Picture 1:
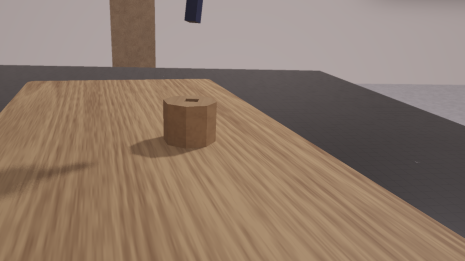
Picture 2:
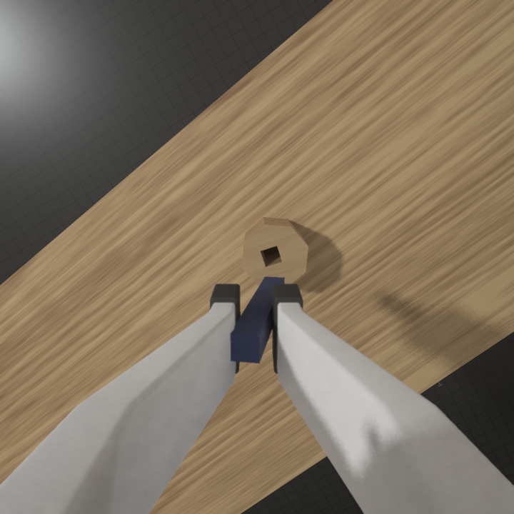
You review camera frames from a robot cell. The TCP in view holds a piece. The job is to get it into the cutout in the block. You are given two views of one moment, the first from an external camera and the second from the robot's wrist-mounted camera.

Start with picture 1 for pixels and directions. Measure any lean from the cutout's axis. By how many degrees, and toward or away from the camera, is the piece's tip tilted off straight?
9 degrees, toward the camera.
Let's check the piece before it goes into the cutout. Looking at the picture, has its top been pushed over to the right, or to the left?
Right
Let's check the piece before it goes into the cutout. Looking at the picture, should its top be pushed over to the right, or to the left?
Left
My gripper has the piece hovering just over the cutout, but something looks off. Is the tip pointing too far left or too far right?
Too far left.
